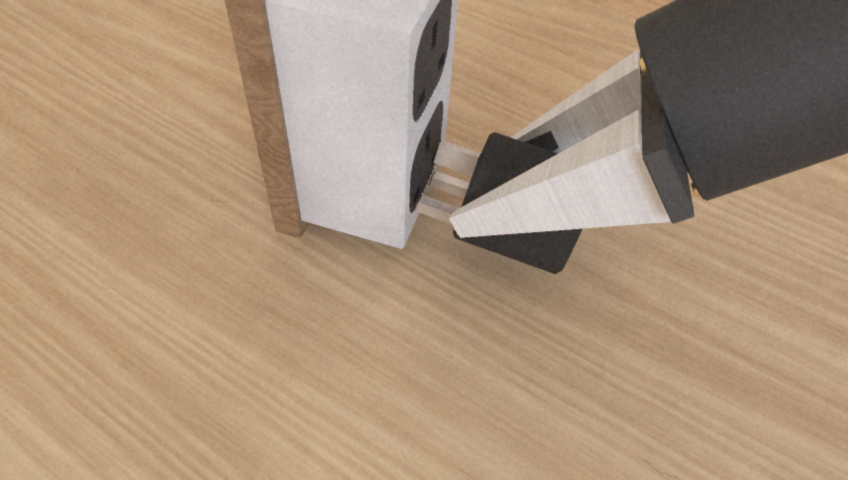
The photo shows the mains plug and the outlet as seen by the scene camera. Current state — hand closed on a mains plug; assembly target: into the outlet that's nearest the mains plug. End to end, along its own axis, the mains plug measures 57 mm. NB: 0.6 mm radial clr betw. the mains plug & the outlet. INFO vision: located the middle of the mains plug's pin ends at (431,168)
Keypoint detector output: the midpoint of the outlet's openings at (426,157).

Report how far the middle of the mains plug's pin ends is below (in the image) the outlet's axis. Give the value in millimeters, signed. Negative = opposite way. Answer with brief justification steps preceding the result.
Leading end at (431,168), outlet at (426,157)
Gap along the axis ≈ 3.1 mm
Pushed straight in, it lands at (423,166)
Its miss has a component of 9.7 px down in the image
Scale that way ≈ 2.67 px/mm
Offset = 9.7 / 2.67 = 3.6 mm
Answer: 3.6

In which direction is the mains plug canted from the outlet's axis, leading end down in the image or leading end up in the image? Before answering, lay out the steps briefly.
Leading end at (431,168)
20 mm back along its center line: (481,186)
If it were straight, that would be at (482,181)
The difference has a component of 4.6 px down in the image
At about 2.71 px/mm, that's 4.6 / 2.71 = 1.7 mm
Its back end leans asin(1.7 / 20) = 5° that way, so its leading end points up in the image
Answer: Up

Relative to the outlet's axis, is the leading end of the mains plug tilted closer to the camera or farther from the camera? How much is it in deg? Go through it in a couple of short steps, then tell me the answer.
If it were straight, the mains plug would be seen about 80° from end-on
It's seen about 85° from end-on
Its back end leans 85 - 80 = 5° farther from the camera, so its leading end points closer to the camera
Answer: 5° closer

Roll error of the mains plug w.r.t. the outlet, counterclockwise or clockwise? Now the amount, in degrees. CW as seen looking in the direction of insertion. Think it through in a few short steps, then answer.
Across its leading end, its midline runs from (423,194) to (439,141)
Matched to the outlet, that would run from (426,188) to (436,146)
So it's rolled about 19° clockwise
Answer: 19° clockwise
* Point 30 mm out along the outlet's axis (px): (503,177)
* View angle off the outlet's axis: 79°
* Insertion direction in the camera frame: [-0.95, -0.27, 0.16]
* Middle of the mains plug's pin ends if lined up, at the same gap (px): (434,159)
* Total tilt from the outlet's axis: 7°
